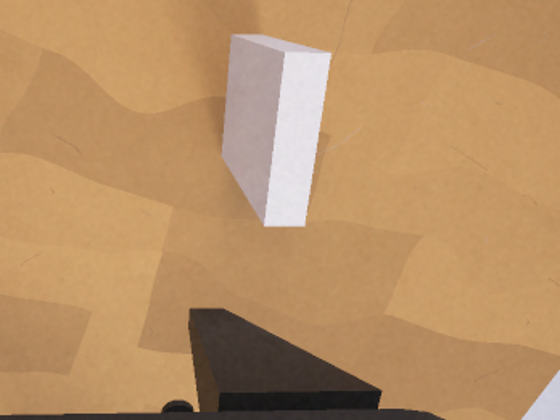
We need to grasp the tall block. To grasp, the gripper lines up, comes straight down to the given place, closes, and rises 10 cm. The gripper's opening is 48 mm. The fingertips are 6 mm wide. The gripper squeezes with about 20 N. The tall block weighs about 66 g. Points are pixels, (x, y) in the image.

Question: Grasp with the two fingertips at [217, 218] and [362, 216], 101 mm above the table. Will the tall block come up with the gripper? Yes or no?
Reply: No
